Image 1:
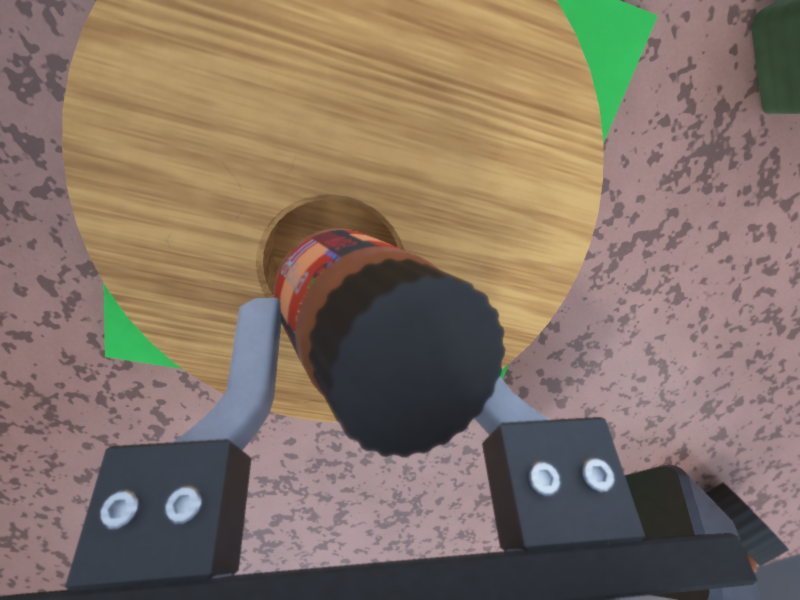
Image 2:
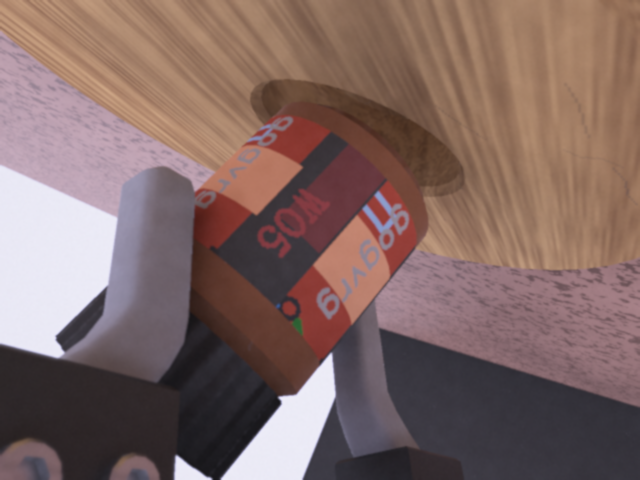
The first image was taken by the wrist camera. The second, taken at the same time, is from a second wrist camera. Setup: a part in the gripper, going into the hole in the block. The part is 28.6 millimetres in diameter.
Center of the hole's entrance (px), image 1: (332, 270)
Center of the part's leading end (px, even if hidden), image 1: (335, 288)
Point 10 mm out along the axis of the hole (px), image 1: (330, 285)
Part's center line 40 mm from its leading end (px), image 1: (410, 357)
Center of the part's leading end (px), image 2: (356, 170)
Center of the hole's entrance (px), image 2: (354, 145)
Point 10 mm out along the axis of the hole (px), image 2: (330, 202)
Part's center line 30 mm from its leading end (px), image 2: (220, 318)
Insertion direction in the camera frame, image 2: [0.39, -0.91, 0.16]
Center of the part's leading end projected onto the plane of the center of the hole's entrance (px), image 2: (367, 144)
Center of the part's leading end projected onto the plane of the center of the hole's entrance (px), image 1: (336, 281)

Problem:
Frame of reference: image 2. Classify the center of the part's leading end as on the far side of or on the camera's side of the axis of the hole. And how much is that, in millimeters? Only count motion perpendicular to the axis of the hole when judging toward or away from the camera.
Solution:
Camera's side, 3 mm

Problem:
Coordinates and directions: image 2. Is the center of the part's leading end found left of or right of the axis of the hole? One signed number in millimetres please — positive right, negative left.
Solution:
2

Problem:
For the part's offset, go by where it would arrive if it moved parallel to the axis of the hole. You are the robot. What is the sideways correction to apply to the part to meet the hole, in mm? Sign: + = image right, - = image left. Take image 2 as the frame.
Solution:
-2 mm

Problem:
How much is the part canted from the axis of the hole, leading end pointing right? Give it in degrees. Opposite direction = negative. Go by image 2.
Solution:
18

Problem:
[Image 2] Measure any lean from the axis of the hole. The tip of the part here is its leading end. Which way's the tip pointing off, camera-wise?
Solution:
Away from the camera.

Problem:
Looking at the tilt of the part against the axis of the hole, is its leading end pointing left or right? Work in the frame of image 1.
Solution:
Left

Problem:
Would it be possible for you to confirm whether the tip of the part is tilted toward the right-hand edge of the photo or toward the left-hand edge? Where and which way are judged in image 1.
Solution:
It is tilted toward the left-hand edge.

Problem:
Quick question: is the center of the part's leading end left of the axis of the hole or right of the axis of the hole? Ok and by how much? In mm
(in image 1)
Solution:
Right, 1 mm

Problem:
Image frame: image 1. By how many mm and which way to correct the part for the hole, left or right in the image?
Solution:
1 mm left
